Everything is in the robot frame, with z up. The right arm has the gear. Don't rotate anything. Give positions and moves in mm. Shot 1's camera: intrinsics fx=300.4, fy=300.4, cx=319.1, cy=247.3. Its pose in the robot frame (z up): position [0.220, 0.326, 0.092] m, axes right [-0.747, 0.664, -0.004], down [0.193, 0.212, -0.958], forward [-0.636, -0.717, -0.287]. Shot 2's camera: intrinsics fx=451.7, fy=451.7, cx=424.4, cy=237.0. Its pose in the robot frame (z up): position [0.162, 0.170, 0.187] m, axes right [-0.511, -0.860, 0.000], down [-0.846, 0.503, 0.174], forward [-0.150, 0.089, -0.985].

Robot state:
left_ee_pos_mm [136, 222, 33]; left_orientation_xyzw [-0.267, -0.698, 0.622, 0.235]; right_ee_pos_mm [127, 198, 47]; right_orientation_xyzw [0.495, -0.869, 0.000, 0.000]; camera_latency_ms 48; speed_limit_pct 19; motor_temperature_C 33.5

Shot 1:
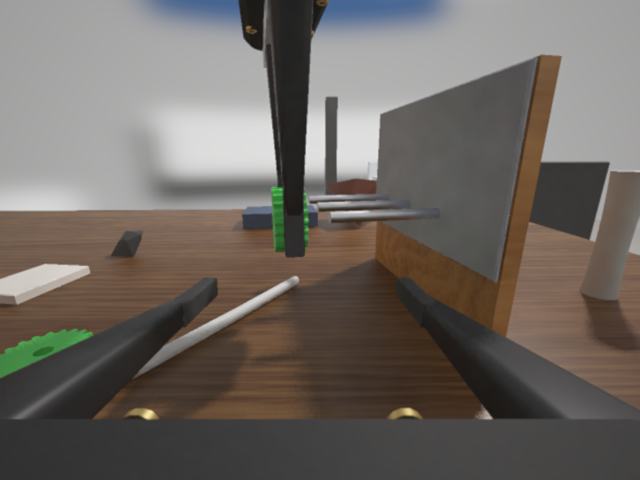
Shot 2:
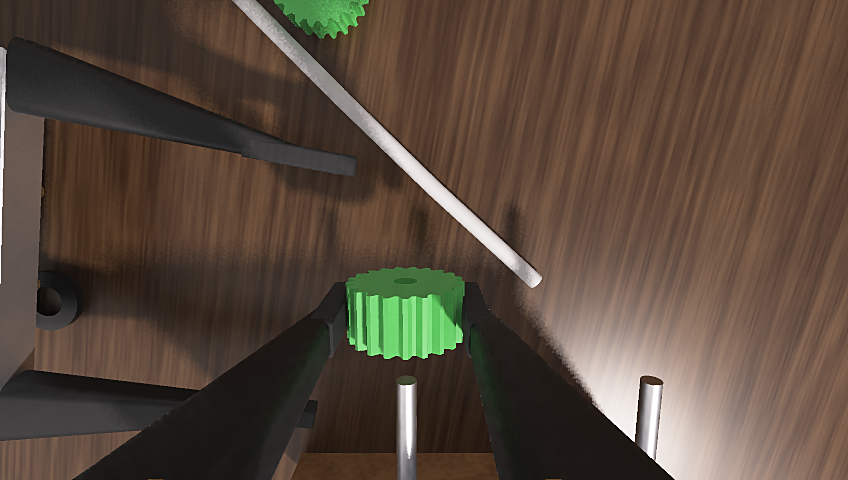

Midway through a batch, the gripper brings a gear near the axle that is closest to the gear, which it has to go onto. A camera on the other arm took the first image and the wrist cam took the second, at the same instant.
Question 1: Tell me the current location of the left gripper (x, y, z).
[136, 222, 33]

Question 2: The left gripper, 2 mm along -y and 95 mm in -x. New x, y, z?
[41, 220, 33]
